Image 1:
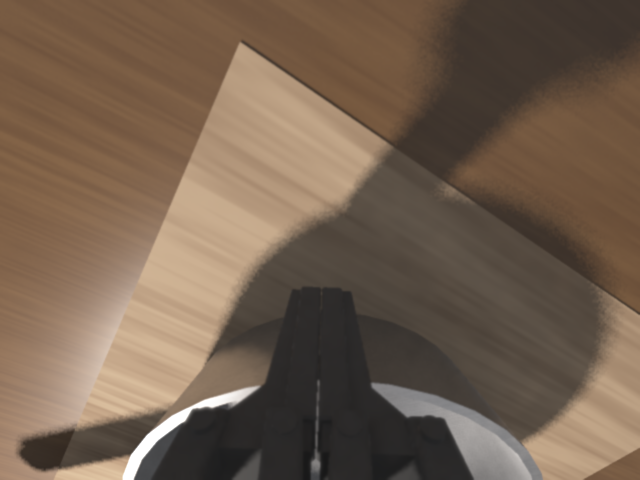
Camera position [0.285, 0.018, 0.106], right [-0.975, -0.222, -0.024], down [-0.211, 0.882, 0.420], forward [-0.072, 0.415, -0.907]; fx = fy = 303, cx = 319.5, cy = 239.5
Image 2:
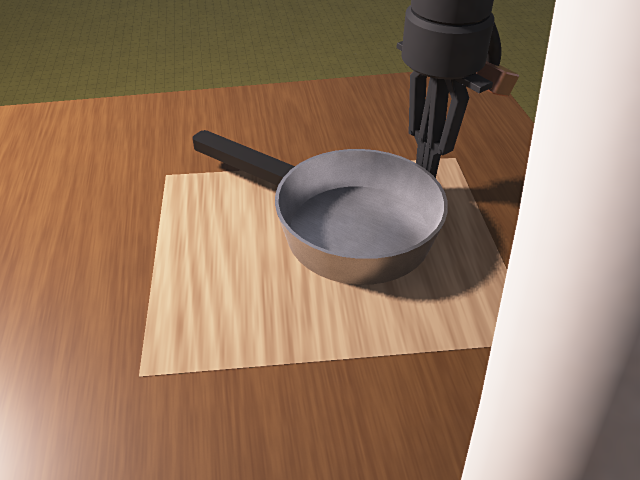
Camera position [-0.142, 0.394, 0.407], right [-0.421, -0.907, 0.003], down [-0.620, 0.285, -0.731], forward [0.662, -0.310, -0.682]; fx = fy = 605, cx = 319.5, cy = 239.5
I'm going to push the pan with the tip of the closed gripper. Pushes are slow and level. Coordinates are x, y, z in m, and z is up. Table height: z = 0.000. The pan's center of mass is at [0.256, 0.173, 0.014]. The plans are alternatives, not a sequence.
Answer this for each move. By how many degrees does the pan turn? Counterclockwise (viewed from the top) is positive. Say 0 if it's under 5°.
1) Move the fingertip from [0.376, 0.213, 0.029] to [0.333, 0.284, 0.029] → 30
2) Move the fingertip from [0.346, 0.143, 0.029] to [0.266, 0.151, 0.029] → -19
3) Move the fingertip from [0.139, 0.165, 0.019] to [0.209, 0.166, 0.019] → 0
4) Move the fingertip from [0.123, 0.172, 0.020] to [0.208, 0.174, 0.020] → 0
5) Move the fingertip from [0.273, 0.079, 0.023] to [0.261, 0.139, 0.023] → 0
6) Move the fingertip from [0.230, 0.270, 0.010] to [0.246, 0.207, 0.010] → 0
